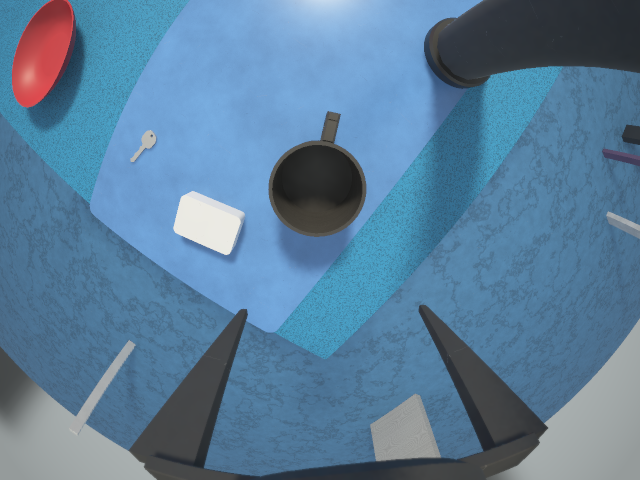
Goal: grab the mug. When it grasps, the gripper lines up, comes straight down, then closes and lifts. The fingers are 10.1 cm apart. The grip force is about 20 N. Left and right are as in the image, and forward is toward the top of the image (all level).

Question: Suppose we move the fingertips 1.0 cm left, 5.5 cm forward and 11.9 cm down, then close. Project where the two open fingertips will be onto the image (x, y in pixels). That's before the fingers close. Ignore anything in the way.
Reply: (261, 182) and (372, 181)

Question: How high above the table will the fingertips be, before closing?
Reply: 6.7 cm

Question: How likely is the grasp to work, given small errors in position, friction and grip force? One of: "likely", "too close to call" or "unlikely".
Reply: likely
